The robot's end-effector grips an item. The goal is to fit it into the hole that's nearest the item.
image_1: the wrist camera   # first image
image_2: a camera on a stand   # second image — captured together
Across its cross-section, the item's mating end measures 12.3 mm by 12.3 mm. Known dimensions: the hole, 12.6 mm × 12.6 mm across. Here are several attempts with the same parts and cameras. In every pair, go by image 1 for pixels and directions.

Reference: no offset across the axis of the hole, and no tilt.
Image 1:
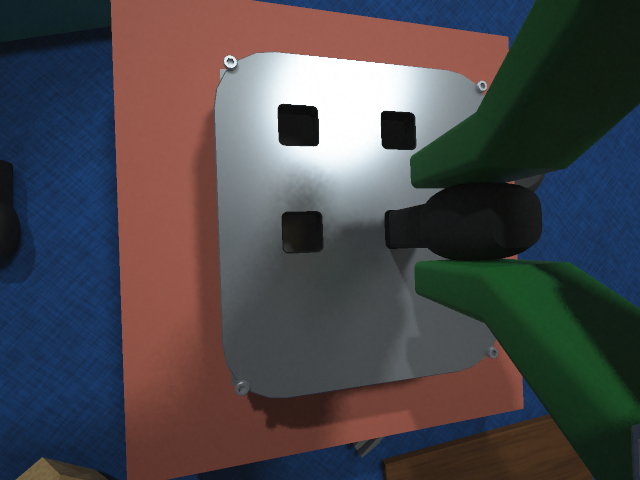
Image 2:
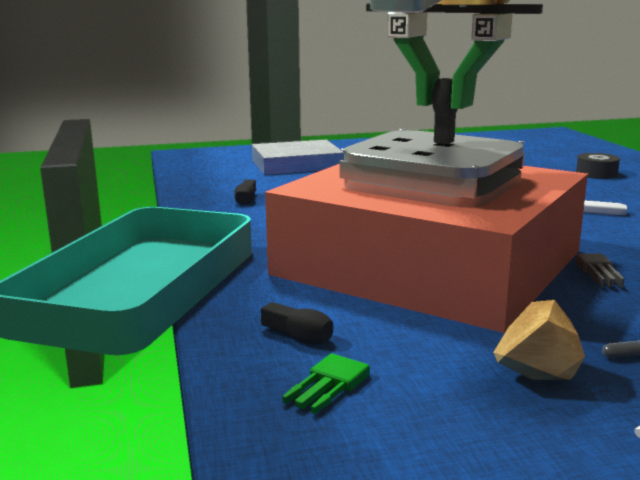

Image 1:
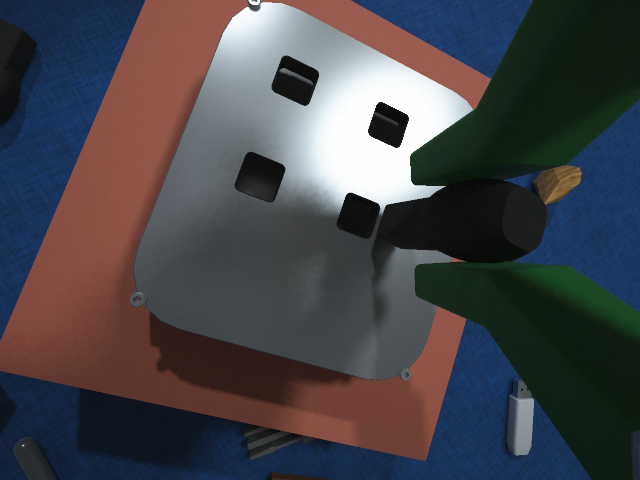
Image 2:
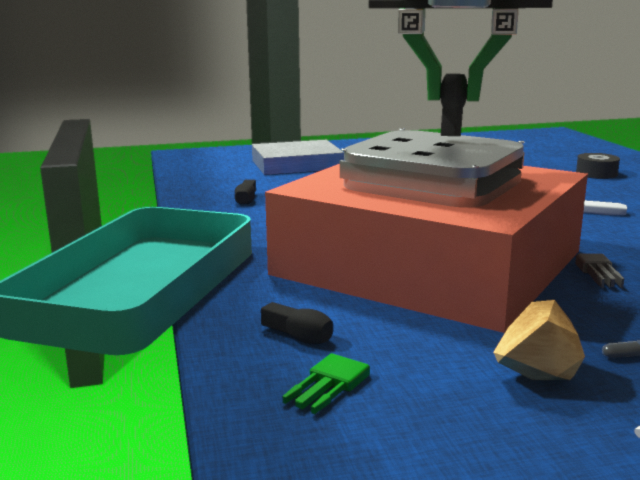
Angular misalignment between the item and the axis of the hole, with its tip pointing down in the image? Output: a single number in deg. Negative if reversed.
-2.4
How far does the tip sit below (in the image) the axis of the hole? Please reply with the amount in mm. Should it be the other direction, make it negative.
6
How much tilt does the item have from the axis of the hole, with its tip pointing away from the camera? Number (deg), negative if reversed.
-8.1
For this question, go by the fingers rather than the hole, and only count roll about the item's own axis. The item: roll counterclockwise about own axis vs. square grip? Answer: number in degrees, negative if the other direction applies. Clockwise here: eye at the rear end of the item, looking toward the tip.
-22.5
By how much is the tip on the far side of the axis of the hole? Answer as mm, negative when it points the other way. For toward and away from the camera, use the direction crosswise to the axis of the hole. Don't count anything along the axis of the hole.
10
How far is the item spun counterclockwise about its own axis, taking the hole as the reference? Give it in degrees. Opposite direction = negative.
-1.1
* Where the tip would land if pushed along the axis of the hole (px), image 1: (388, 227)
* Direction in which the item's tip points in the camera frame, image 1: [-0.38, 0.00, 0.92]

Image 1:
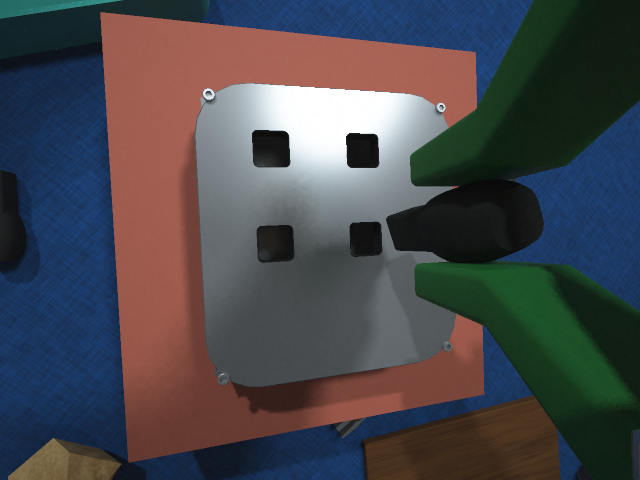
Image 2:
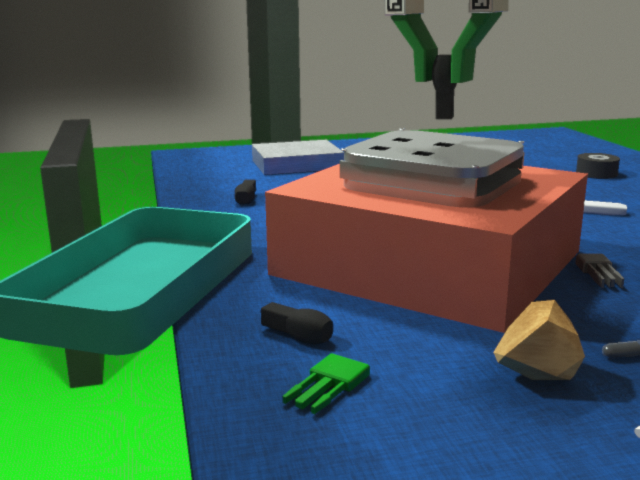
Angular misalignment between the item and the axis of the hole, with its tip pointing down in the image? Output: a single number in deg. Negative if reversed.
2.1
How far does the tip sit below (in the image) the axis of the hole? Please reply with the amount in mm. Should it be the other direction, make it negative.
-4
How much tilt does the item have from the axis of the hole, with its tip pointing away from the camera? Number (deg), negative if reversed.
-0.1
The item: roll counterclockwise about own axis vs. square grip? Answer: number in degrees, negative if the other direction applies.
16.7
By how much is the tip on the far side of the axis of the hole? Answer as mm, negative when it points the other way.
7
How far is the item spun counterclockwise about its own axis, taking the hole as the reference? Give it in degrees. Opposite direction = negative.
16.0
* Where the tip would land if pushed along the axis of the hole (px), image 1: (382, 229)
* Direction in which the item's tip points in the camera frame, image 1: [-0.24, 0.02, 0.97]
